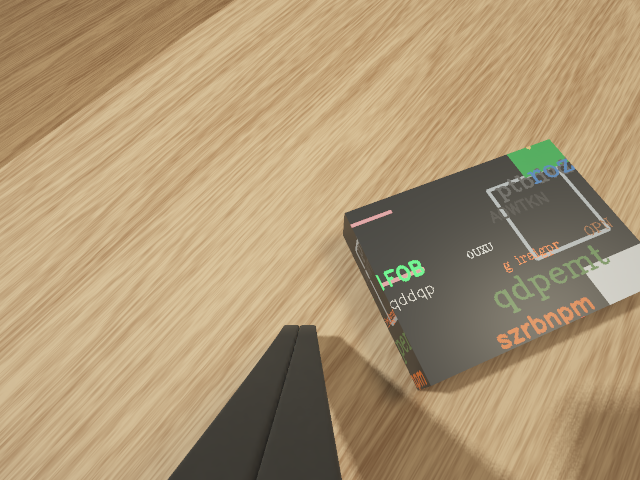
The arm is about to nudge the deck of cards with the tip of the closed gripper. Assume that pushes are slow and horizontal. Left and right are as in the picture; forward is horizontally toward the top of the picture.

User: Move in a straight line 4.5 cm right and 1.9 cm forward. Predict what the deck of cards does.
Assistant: It slides along with almost no turn.

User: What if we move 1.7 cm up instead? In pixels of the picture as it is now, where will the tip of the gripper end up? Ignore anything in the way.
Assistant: (296, 321)

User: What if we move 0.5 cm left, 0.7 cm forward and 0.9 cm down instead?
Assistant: (289, 318)

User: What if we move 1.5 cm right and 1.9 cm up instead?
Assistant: (345, 318)

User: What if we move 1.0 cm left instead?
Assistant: (272, 333)
